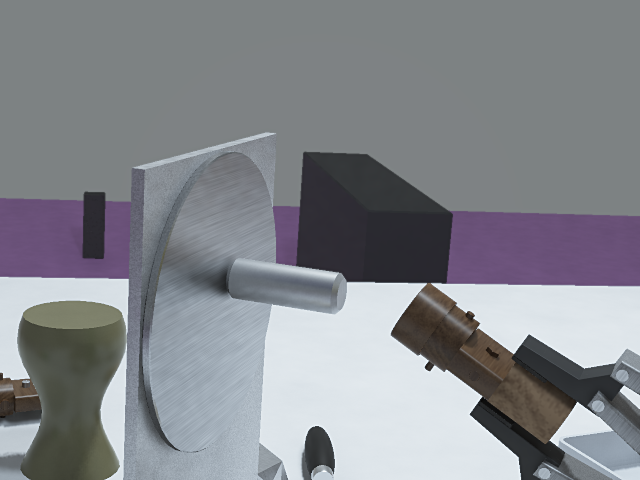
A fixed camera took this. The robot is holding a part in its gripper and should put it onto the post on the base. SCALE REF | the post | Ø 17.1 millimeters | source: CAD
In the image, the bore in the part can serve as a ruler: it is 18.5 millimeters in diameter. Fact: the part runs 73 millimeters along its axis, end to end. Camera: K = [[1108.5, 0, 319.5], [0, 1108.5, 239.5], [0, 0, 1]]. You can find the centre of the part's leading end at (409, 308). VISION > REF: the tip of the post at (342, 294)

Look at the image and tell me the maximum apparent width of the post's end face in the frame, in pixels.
32

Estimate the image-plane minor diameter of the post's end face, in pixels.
9

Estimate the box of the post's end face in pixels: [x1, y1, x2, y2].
[336, 278, 347, 310]

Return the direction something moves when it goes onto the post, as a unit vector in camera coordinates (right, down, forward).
[-0.94, -0.13, 0.31]

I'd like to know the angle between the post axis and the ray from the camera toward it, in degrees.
74

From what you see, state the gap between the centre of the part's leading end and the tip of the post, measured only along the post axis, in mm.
28.5

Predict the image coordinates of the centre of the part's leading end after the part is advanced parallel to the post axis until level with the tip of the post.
(341, 298)

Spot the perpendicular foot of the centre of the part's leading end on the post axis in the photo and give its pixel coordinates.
(410, 305)

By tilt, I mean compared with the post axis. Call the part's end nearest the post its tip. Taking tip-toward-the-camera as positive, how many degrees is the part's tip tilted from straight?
7 degrees

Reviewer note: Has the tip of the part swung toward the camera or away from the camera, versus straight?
The tip has swung 7° toward the camera.

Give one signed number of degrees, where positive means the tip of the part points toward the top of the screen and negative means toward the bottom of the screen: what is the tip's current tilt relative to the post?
28
